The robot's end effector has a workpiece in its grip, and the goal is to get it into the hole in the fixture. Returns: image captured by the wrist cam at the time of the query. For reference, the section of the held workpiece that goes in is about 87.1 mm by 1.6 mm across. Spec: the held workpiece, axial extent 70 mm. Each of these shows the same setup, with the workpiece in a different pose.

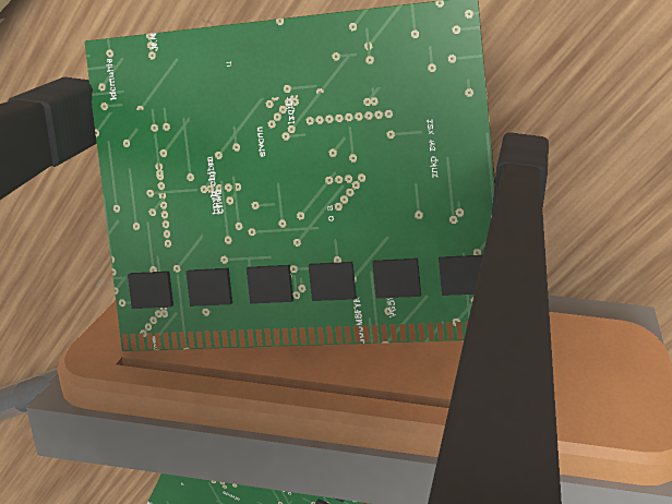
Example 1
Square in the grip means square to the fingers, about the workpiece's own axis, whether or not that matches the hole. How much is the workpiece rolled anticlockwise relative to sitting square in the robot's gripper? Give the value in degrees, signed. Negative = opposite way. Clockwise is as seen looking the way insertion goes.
-2
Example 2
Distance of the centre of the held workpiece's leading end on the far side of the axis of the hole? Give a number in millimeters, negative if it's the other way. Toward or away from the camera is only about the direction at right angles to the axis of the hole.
3.1
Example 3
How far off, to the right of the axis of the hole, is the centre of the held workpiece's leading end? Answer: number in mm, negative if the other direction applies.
-0.6
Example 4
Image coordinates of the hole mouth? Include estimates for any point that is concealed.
x=312, y=385

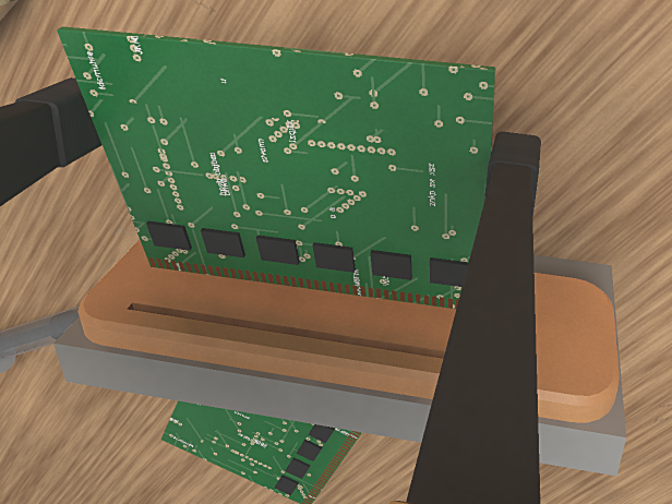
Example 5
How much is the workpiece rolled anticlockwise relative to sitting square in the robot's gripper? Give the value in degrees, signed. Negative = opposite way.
0
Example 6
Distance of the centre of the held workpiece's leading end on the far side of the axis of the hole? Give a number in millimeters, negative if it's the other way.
5.7
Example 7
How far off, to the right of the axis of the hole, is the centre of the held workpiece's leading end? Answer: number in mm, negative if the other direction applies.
5.5
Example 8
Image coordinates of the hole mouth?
x=293, y=331

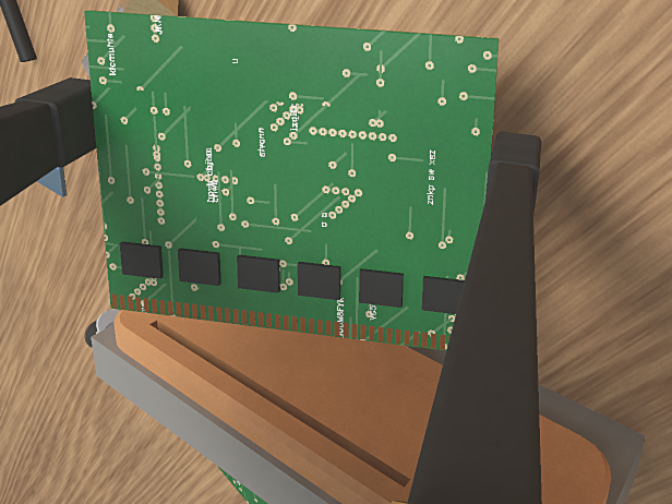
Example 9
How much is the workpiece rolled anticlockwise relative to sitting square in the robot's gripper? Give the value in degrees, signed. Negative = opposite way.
0
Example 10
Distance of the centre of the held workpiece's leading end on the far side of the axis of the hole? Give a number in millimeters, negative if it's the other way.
-6.7
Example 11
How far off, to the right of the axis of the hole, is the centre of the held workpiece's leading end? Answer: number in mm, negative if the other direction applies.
6.1
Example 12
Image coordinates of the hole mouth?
x=264, y=392

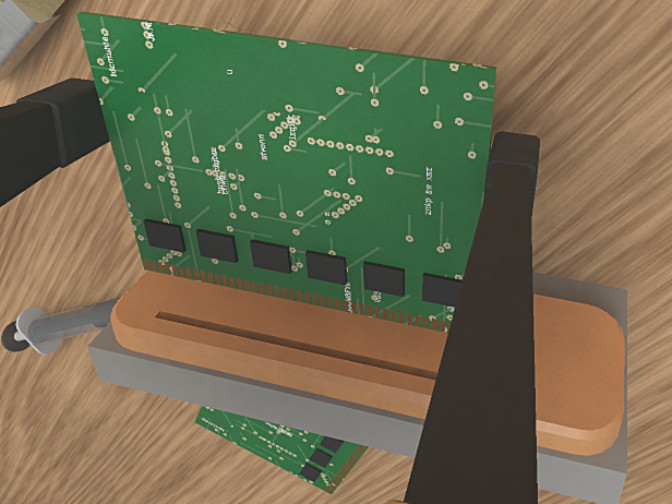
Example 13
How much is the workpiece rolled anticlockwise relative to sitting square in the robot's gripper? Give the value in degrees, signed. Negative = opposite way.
-4
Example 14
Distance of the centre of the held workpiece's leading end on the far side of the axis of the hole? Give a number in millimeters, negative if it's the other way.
0.0
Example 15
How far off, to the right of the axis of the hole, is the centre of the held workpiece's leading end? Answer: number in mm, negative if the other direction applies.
0.0
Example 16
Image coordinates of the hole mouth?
x=308, y=347

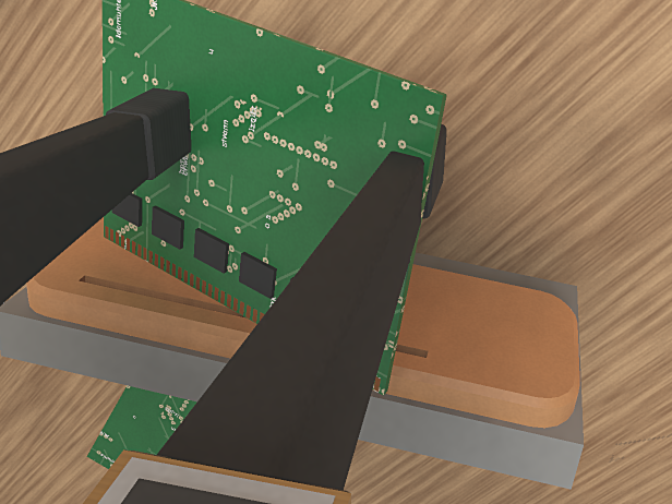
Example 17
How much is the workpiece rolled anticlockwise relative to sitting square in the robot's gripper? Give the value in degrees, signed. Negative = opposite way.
-18
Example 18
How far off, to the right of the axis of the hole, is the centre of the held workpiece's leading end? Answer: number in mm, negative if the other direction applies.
-4.2
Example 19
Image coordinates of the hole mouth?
x=250, y=315

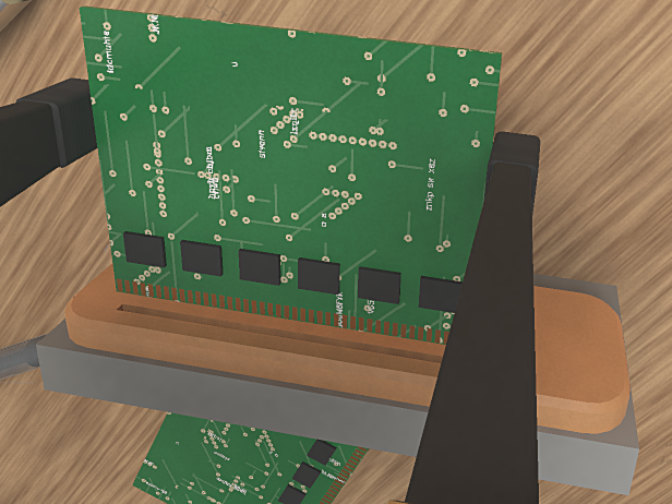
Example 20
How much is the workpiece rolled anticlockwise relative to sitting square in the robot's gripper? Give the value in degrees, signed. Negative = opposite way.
0
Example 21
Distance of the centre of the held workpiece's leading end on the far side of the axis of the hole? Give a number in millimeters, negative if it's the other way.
0.0
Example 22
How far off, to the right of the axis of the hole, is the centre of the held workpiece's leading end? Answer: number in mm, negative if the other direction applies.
0.0
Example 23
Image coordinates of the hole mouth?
x=290, y=334

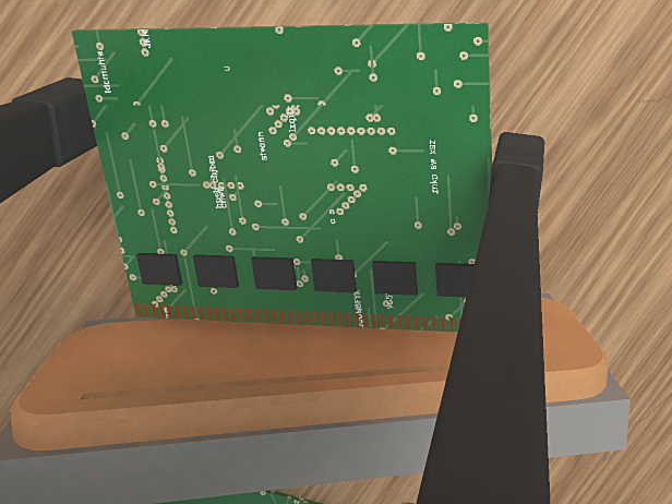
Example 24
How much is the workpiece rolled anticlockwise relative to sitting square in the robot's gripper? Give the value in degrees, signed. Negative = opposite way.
0
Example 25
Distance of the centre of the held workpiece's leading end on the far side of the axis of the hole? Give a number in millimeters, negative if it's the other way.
0.7
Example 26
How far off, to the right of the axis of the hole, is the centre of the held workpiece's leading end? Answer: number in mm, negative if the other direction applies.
4.8
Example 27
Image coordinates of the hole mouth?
x=289, y=379

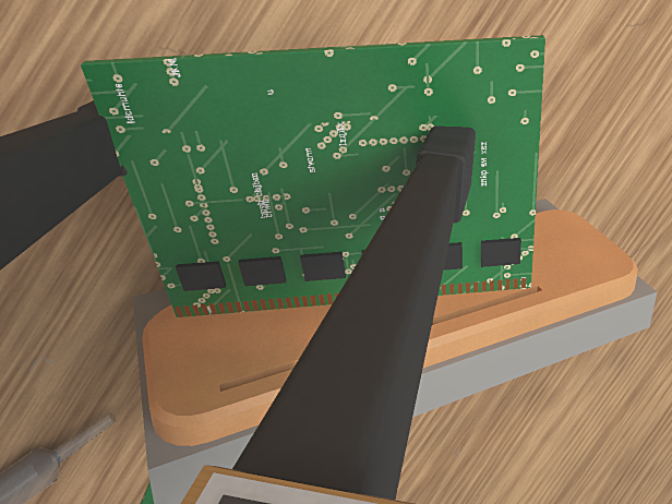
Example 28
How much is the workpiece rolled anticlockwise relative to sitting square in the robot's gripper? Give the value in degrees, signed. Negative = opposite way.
14
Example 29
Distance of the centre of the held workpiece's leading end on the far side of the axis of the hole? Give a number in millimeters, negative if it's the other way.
-0.5
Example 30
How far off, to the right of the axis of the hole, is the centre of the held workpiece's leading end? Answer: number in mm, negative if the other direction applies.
-10.5
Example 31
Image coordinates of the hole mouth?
x=398, y=332
